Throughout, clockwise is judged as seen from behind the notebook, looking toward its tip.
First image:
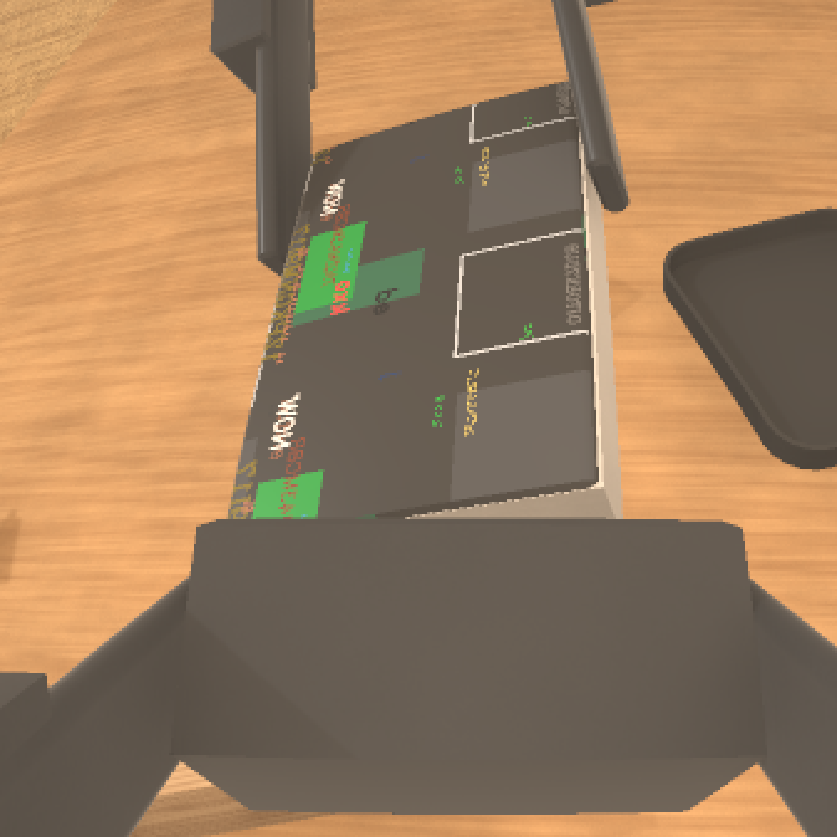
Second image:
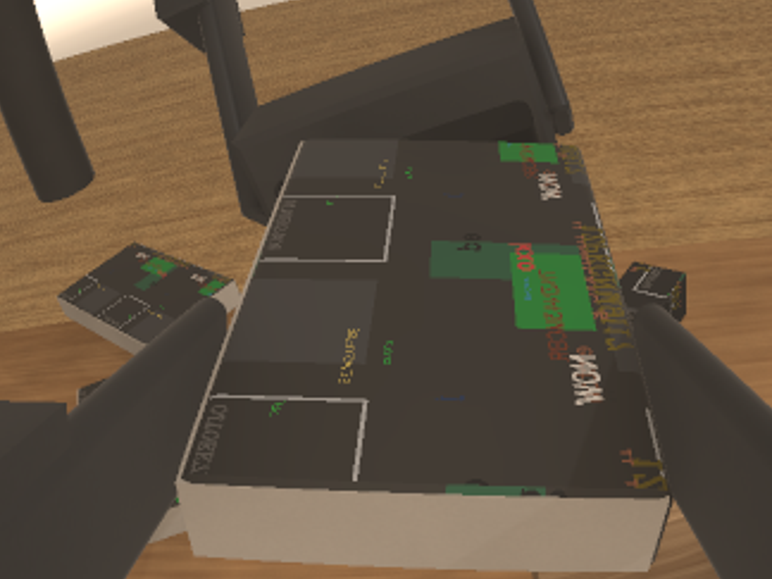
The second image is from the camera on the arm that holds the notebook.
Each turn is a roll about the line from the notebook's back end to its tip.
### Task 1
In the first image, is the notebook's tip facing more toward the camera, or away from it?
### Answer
toward
